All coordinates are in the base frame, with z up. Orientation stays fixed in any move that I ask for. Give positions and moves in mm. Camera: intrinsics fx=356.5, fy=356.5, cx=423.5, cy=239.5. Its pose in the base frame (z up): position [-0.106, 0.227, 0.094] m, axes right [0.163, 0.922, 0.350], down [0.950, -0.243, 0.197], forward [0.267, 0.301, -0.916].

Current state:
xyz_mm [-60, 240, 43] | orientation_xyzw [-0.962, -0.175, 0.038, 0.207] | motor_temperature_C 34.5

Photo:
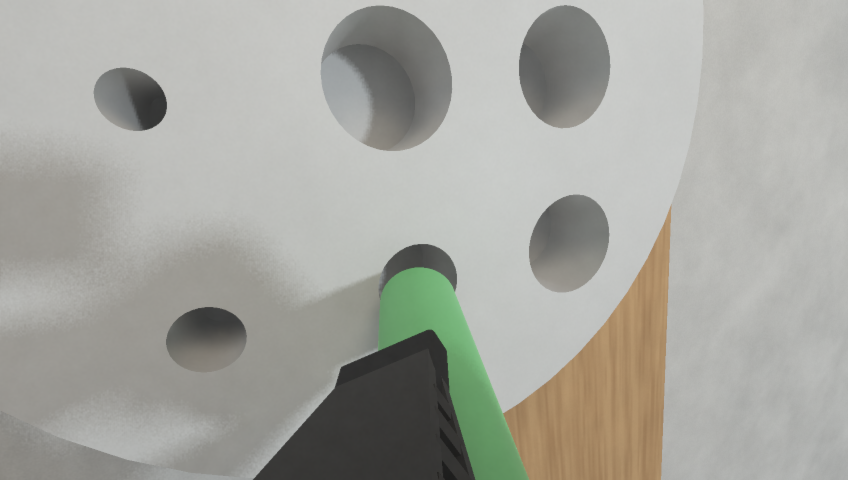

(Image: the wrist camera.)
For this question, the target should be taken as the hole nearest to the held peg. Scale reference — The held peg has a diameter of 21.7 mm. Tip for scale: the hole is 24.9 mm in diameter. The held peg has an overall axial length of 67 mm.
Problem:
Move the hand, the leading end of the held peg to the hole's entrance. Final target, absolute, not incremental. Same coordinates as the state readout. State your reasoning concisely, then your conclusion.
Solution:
Now at [-60, 240, 43]
Move by [-3, 2, -4]
x: -60 - 3 = -63
y: 240 + 2 = 242
z: 43 - 4 = 39
Answer: [-63, 242, 39]
